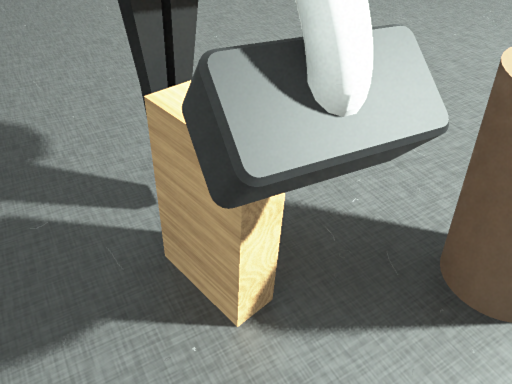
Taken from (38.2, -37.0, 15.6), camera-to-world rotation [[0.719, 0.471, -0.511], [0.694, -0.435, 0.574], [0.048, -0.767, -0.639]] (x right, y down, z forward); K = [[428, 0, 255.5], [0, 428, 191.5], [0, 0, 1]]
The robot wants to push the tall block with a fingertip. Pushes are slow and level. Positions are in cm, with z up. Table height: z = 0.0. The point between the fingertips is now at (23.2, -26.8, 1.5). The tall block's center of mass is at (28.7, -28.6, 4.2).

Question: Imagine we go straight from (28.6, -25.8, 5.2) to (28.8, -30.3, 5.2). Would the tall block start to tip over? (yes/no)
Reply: yes
